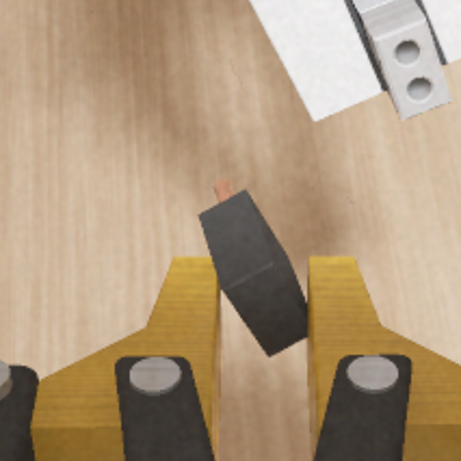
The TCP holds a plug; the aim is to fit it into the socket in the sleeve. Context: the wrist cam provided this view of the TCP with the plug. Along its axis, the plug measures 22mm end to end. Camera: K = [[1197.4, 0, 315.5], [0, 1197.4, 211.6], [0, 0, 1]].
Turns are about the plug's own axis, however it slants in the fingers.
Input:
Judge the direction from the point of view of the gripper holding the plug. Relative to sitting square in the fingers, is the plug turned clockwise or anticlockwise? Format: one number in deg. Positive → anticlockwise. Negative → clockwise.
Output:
26
